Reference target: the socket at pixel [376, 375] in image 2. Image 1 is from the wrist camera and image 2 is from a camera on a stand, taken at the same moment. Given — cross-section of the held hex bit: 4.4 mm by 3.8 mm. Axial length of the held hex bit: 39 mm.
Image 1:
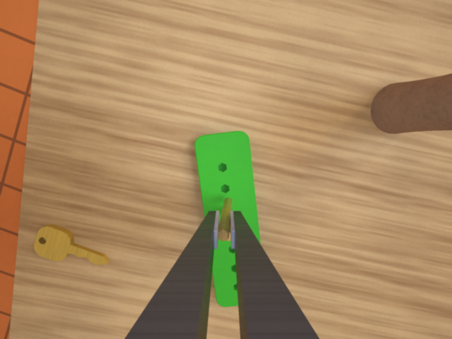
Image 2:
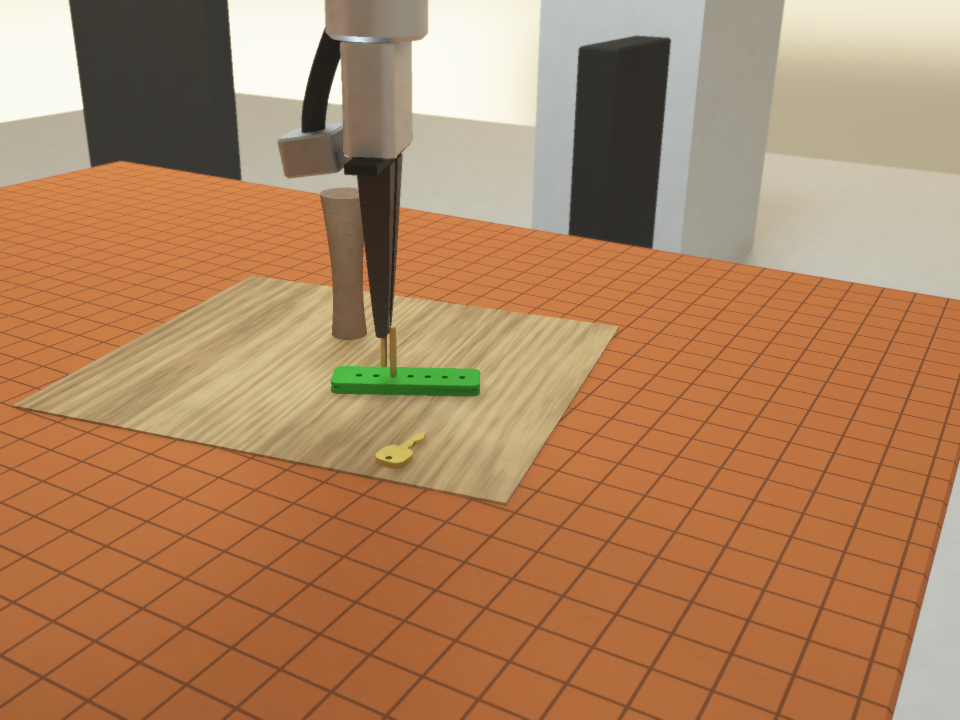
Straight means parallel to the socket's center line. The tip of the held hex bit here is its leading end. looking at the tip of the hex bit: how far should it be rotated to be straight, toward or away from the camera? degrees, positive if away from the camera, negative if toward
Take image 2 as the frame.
-3°
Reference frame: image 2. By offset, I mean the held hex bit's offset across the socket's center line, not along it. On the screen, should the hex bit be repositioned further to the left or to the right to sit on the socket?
It should be repositioned further to the left.
